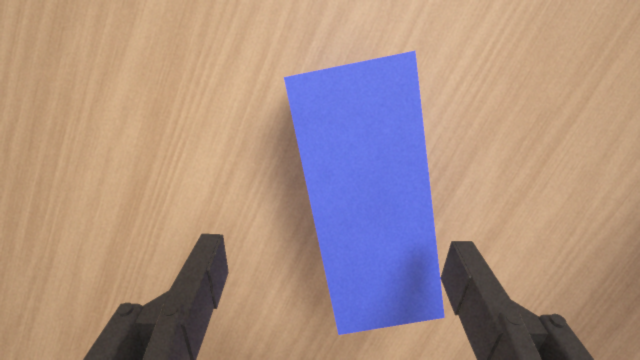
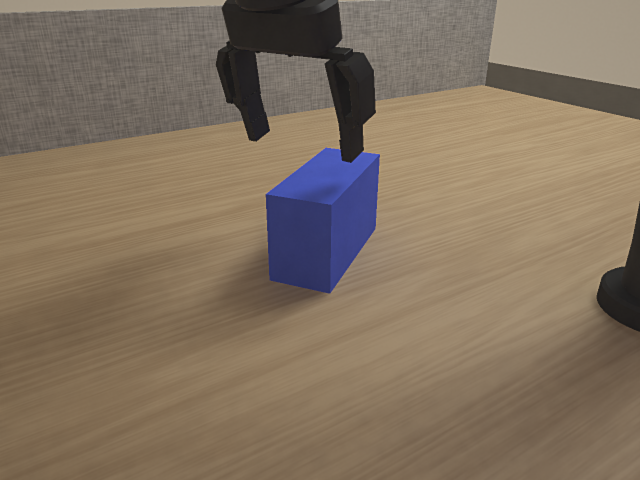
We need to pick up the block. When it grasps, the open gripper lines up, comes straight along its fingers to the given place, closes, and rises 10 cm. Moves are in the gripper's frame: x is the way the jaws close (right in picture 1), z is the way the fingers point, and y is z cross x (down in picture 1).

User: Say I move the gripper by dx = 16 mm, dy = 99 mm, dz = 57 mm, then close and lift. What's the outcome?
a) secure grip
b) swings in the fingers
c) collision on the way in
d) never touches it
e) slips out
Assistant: d
